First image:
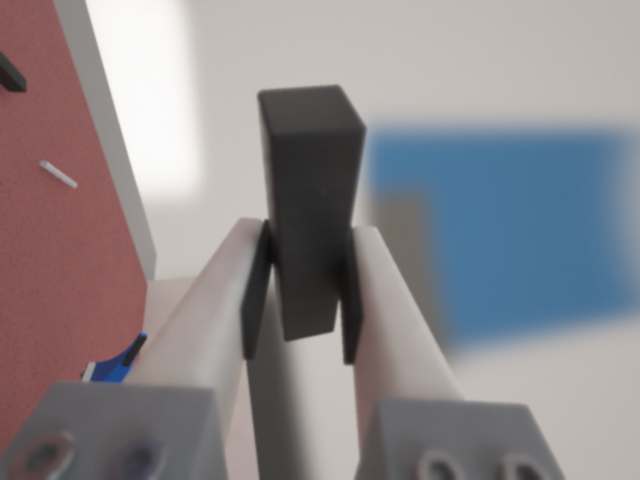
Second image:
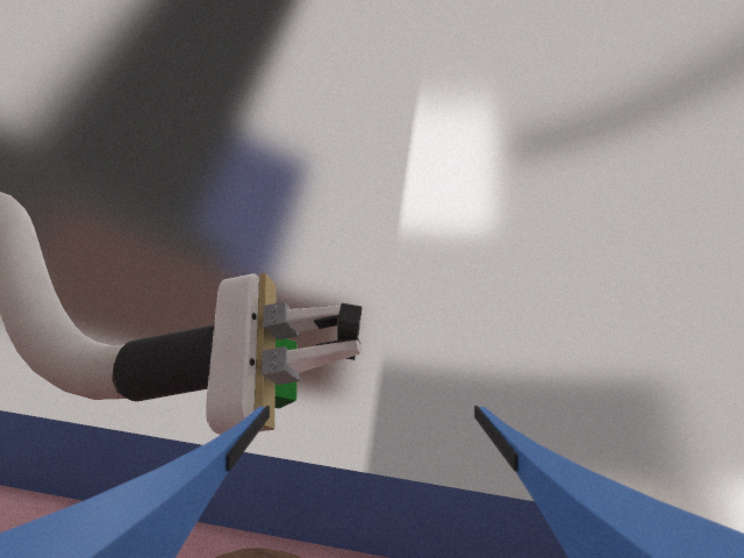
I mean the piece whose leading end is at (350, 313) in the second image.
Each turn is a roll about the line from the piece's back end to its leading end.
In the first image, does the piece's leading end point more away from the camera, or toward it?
Away
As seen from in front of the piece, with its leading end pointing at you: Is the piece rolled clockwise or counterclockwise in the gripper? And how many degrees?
Clockwise, 16 degrees
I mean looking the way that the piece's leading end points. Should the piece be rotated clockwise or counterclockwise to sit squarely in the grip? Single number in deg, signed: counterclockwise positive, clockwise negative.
-16
